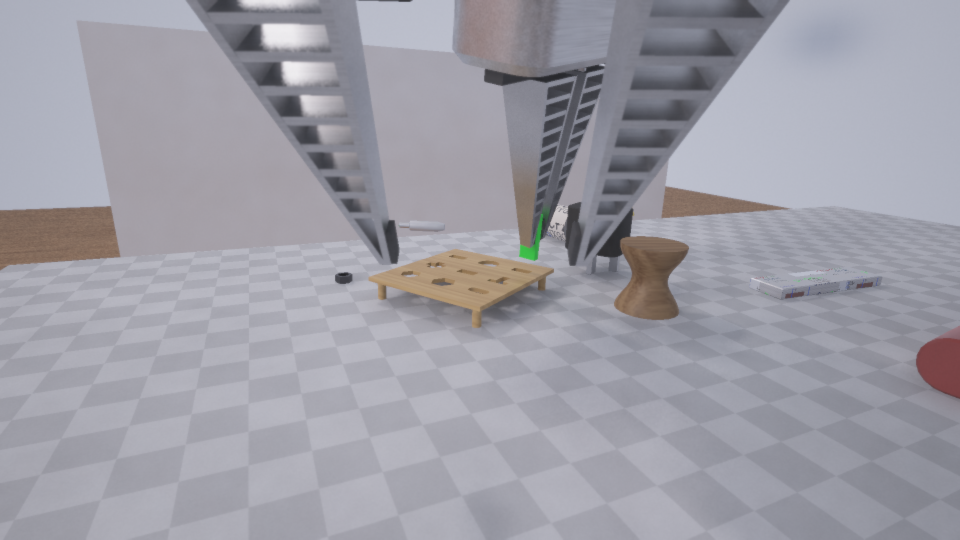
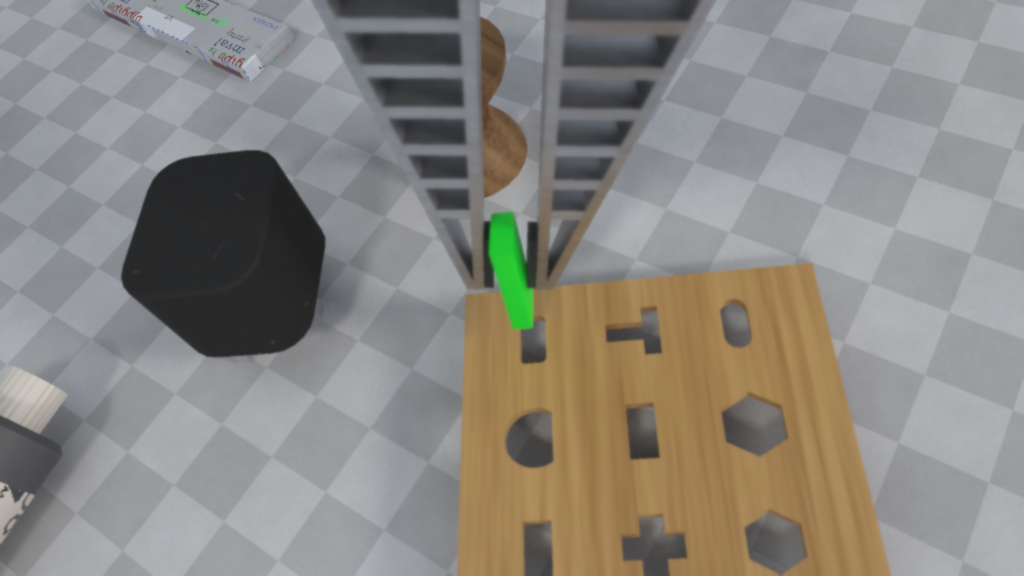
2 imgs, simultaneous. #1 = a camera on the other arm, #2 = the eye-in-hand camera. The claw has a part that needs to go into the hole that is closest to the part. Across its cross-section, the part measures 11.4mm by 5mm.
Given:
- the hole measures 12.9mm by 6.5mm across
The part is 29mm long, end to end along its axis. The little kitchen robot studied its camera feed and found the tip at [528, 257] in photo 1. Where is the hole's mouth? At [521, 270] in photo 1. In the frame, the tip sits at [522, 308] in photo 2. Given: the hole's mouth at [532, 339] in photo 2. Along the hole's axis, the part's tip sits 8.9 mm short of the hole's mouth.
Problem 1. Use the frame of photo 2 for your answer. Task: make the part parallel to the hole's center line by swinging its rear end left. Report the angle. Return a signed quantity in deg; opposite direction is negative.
1
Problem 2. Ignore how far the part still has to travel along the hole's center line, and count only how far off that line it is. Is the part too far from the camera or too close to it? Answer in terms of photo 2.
Too far from the camera, by 4.0 mm.
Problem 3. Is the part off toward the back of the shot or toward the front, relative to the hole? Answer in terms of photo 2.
Toward the back
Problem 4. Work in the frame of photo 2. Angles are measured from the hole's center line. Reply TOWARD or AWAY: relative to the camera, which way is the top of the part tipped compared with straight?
AWAY
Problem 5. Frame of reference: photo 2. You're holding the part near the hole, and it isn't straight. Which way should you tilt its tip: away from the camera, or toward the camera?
away
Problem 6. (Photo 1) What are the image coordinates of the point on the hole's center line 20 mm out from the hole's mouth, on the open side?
[523, 240]
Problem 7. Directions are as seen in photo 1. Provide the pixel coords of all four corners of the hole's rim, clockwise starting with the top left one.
[510, 269], [515, 267], [532, 271], [527, 273]
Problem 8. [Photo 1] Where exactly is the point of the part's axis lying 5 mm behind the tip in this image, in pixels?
[529, 250]
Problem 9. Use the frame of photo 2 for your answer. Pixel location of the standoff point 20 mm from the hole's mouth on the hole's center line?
[519, 298]
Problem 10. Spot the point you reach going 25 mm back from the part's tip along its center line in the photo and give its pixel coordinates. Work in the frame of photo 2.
[505, 244]
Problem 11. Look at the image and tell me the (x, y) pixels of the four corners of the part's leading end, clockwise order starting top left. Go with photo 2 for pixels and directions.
[512, 289], [533, 288], [533, 328], [511, 329]
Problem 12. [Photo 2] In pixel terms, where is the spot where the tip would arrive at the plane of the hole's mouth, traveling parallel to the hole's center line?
[528, 326]
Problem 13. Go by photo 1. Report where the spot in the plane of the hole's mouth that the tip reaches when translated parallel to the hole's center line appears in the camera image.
[527, 271]
